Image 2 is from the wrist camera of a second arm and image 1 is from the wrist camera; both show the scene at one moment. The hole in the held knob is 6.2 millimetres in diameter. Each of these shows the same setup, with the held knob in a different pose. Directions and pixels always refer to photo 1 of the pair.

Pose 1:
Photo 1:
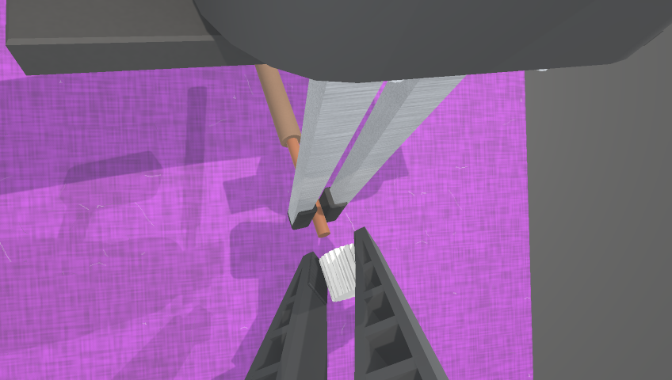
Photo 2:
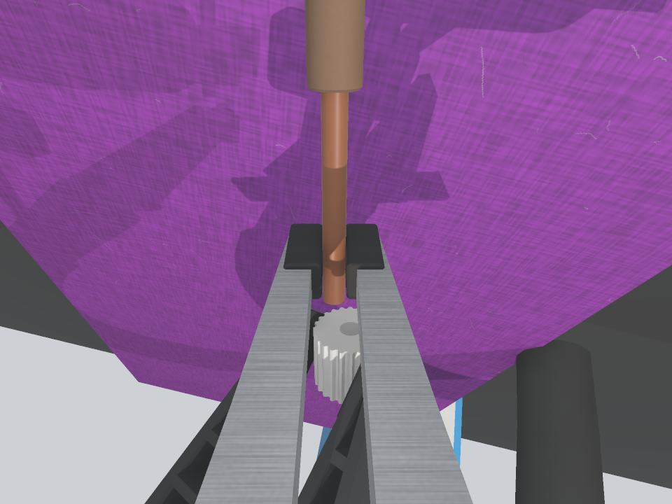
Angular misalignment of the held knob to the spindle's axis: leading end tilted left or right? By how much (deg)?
0.0°
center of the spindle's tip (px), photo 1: (324, 235)
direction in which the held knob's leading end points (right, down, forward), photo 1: [-0.33, -0.85, 0.41]

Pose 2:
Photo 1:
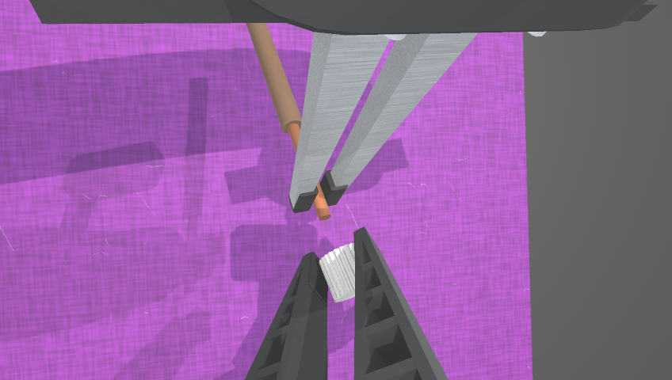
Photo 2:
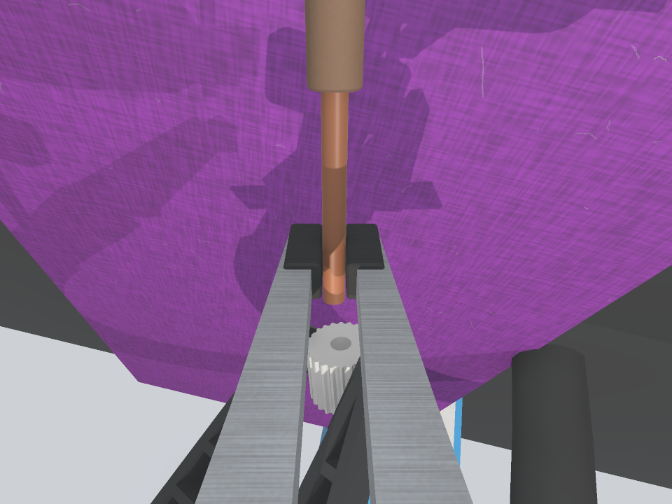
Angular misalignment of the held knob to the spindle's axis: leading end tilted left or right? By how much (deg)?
3.6° left
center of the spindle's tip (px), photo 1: (325, 217)
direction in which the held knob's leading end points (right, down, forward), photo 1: [-0.39, -0.83, 0.40]

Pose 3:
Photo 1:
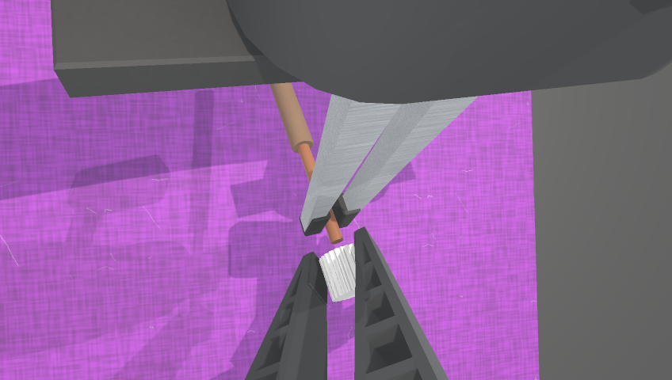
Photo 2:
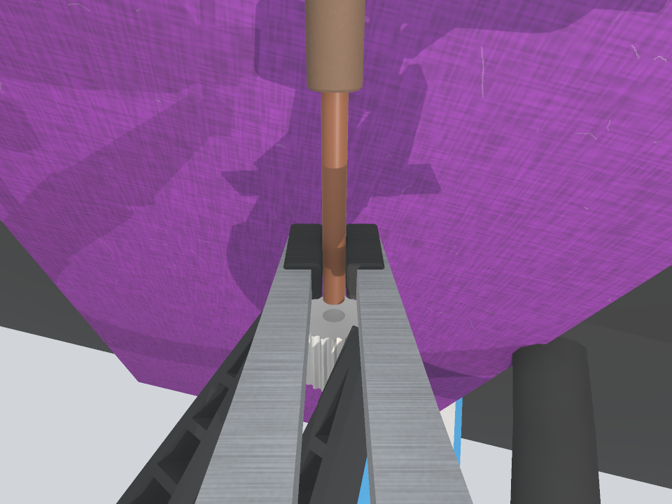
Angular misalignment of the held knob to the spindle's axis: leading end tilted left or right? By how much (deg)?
0.0°
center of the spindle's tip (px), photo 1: (337, 241)
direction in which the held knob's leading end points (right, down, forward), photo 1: [-0.33, -0.85, 0.41]

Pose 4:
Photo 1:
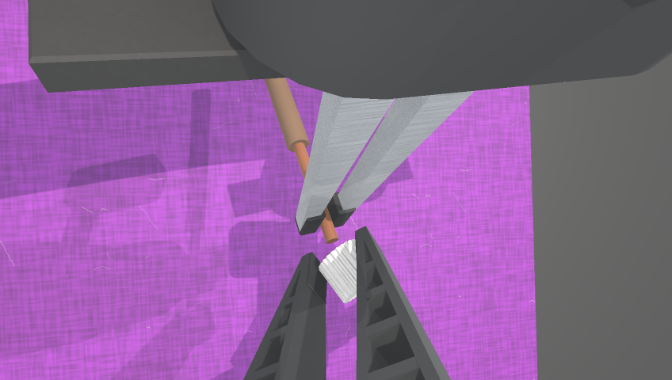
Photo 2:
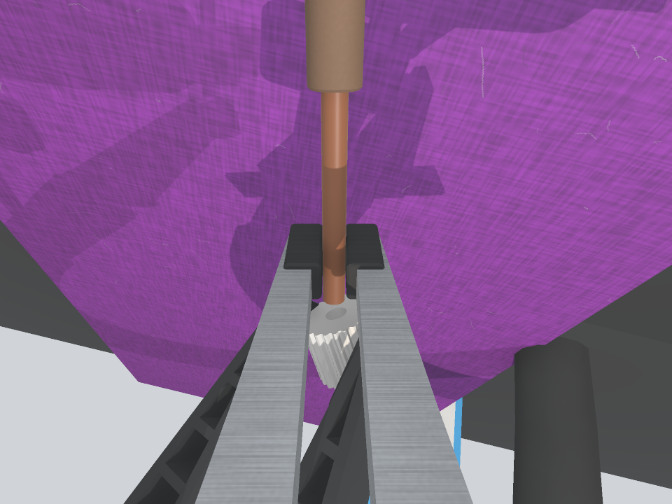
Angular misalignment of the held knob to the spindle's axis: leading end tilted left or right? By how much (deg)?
18.3° left
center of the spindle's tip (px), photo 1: (332, 240)
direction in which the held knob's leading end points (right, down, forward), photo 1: [-0.60, -0.70, 0.38]

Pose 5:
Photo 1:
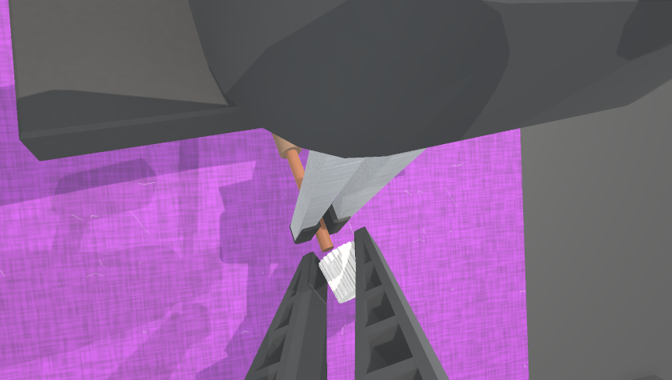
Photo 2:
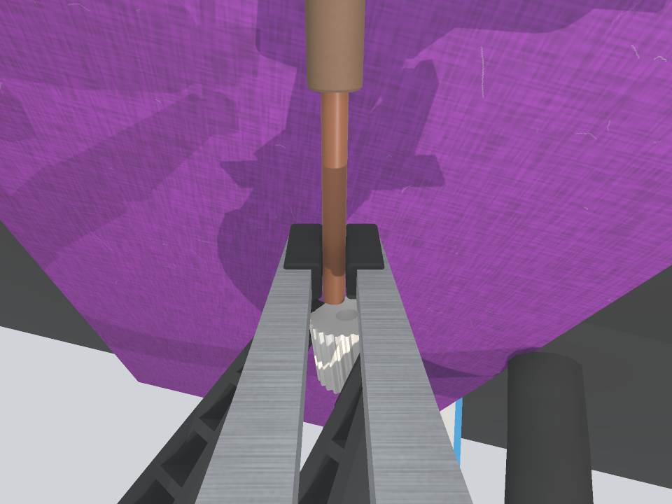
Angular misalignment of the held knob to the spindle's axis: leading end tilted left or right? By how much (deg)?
8.5° left
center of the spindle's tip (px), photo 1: (327, 249)
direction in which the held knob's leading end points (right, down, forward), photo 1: [-0.49, -0.77, 0.40]
